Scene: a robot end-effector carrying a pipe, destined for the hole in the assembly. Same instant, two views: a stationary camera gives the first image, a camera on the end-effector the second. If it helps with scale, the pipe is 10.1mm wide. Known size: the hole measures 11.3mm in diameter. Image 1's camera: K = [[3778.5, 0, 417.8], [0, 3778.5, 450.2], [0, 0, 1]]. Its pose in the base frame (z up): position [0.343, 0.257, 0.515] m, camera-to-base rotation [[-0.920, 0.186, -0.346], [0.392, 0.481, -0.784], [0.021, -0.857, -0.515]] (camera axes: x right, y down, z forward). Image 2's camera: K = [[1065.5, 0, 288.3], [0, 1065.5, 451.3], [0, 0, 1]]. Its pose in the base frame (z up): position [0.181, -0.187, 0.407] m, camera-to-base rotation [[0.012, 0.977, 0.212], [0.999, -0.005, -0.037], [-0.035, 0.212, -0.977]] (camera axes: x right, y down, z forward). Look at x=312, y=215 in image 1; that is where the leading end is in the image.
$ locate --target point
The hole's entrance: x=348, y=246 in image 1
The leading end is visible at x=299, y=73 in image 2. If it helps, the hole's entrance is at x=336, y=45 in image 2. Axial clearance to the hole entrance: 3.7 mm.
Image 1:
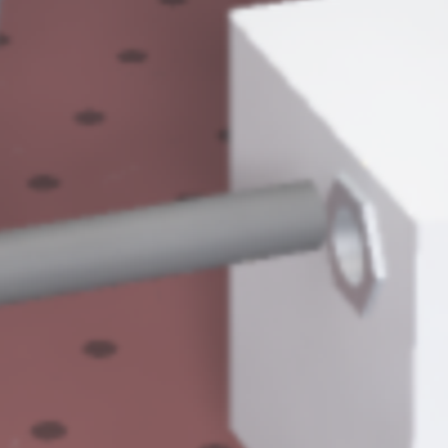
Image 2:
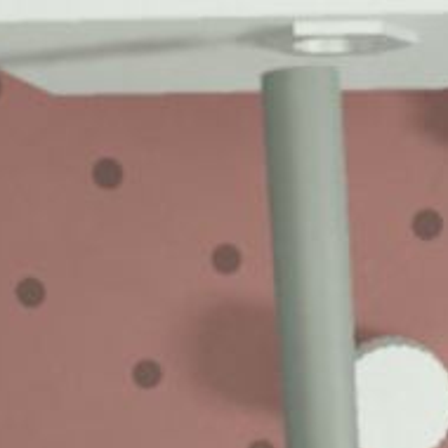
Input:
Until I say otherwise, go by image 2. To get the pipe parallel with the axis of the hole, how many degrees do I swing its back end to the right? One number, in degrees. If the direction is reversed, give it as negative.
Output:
-3
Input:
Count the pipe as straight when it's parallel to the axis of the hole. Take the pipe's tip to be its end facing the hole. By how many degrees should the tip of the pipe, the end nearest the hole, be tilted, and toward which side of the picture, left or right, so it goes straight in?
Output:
3° to the right
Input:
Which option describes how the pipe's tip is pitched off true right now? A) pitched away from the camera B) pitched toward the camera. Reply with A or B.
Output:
A
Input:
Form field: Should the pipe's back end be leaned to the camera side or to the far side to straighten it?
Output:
The back end should be leaned 2° to the far side.
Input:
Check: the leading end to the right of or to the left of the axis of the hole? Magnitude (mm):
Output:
Left, 4.8 mm
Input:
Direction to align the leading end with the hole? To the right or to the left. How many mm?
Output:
Right, 4.8 mm
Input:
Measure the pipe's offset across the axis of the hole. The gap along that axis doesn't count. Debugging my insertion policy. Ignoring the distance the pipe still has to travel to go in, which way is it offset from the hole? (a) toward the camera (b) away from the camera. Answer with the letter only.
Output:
a
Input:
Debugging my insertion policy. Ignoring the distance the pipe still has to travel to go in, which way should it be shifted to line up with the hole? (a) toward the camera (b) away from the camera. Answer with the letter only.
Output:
b
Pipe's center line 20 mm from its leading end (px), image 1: x=184, y=237
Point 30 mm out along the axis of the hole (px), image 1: x=151, y=281
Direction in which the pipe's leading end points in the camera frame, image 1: [0.90, -0.18, 0.41]
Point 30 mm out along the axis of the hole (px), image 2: x=337, y=279
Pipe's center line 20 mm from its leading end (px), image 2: x=309, y=232
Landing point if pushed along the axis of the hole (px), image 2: x=299, y=42
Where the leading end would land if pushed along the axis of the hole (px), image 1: x=336, y=210
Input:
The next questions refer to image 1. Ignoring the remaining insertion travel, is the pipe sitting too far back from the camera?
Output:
Yes.
